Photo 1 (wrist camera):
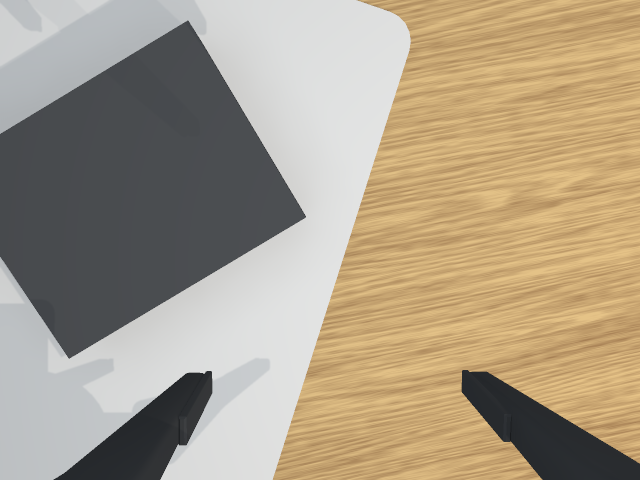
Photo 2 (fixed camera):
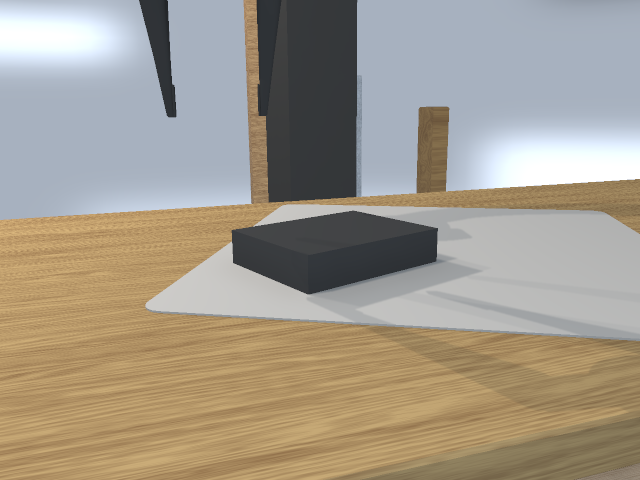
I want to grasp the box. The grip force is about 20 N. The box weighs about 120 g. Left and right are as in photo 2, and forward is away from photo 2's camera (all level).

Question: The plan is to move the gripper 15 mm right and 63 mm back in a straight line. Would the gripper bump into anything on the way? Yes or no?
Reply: No
